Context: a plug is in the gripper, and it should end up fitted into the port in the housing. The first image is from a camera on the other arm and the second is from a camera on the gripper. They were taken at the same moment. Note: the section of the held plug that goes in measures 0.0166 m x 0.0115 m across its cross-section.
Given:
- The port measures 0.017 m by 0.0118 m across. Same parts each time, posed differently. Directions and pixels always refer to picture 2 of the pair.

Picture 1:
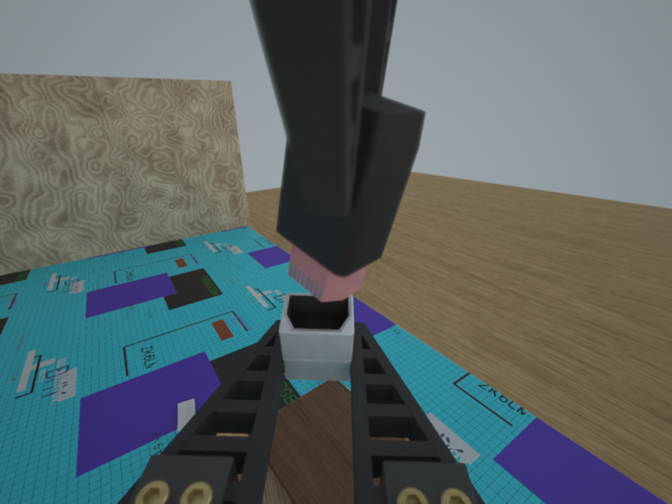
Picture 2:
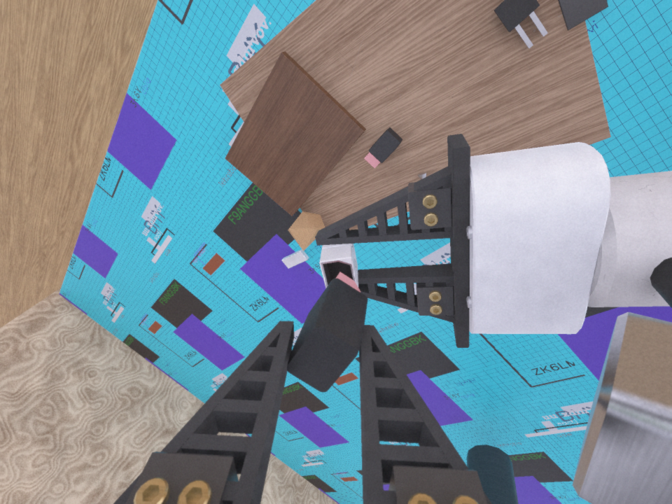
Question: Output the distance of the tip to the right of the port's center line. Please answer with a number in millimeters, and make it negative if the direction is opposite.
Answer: 1.1
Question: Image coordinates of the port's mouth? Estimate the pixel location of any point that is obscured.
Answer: (339, 278)

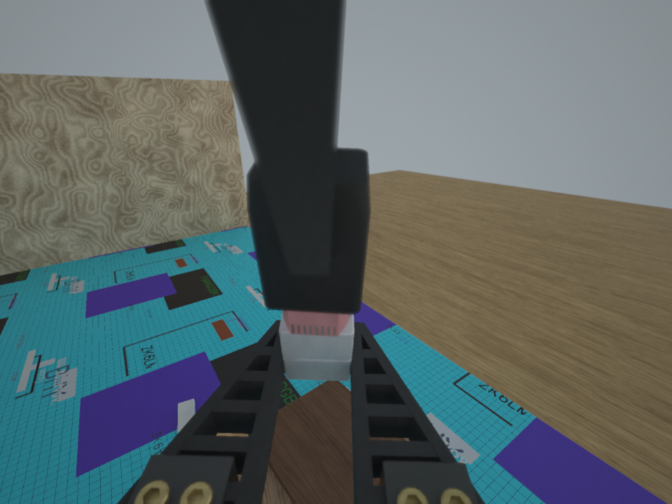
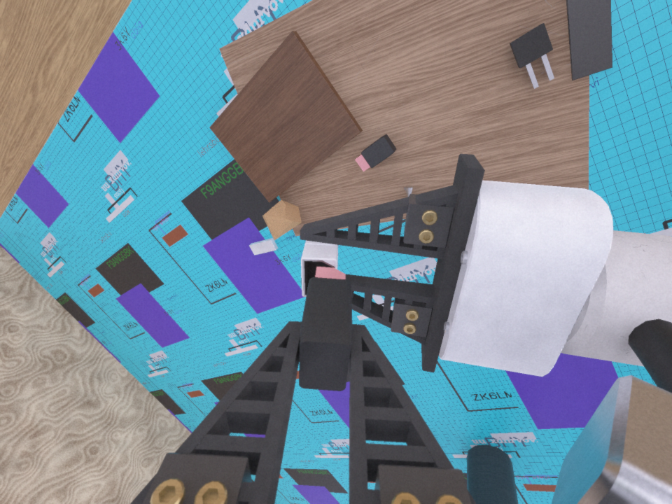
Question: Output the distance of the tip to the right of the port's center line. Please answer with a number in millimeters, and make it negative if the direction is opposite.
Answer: 4.9
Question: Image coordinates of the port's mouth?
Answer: (318, 279)

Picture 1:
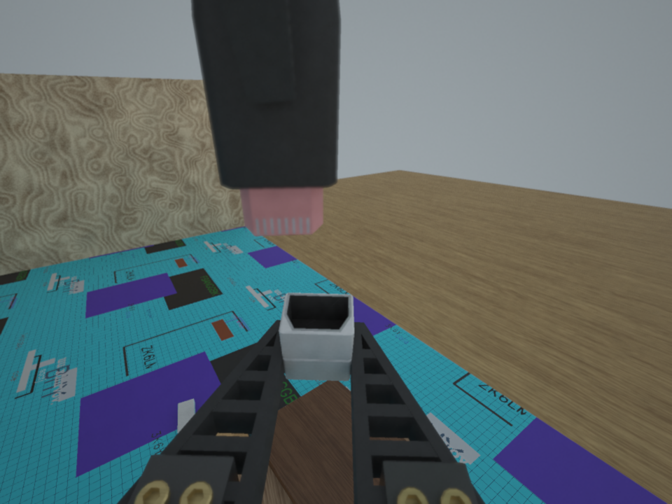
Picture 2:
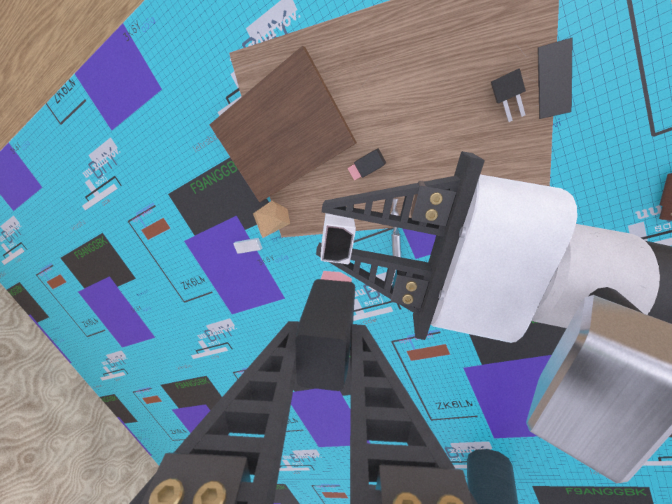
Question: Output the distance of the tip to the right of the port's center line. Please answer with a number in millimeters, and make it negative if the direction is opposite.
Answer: -1.0
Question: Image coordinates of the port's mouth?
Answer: (337, 244)

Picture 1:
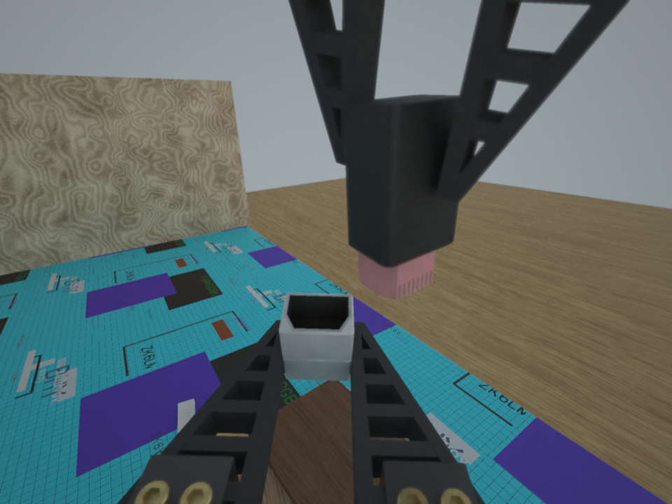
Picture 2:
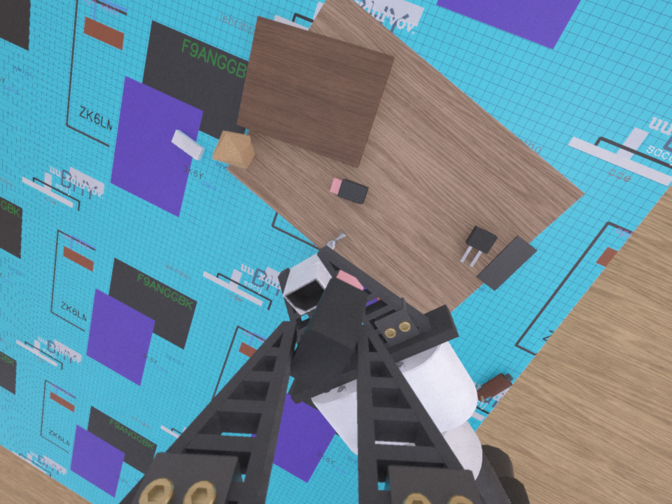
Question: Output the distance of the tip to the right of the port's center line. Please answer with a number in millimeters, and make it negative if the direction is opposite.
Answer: 15.4
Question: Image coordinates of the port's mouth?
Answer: (308, 296)

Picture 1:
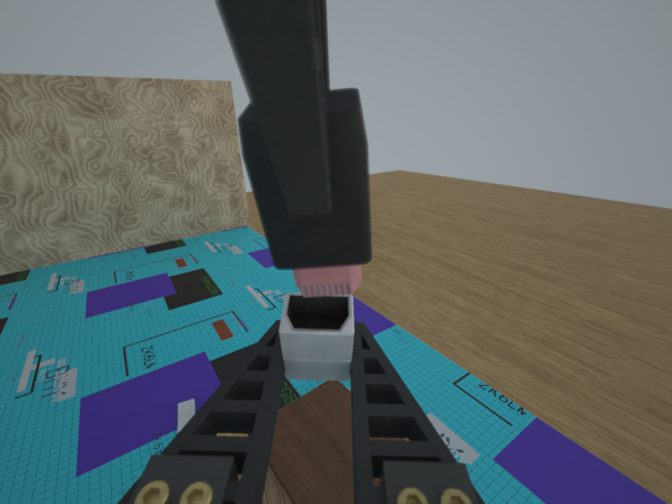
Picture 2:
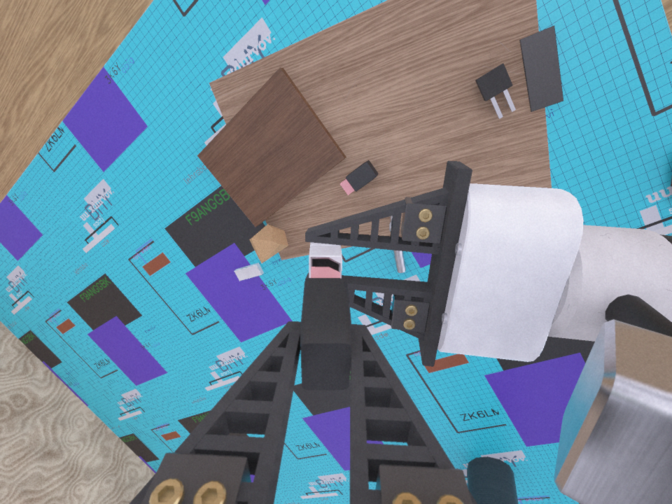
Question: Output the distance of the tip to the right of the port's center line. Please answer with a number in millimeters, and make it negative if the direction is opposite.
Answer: 0.1
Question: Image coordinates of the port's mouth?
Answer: (325, 276)

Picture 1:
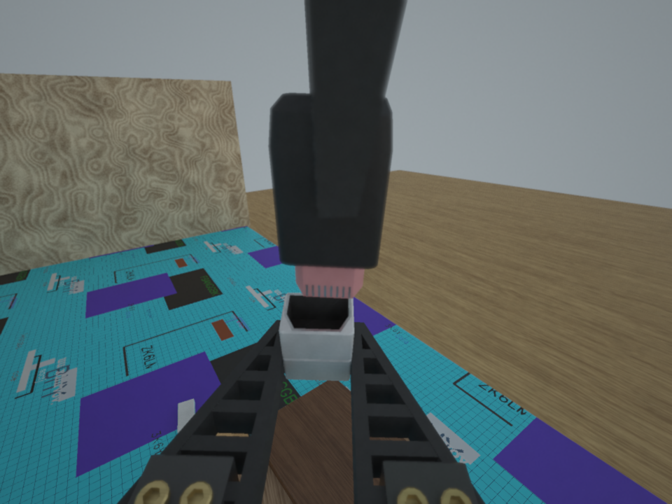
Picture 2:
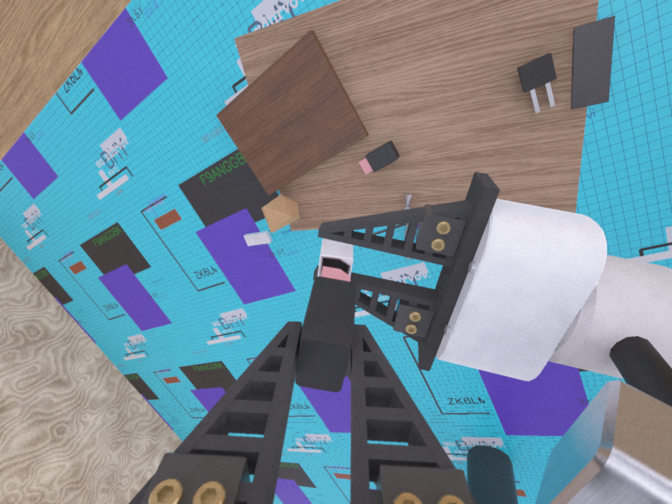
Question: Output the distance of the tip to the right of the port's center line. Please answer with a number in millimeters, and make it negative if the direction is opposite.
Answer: 0.4
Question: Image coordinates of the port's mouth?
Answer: (334, 275)
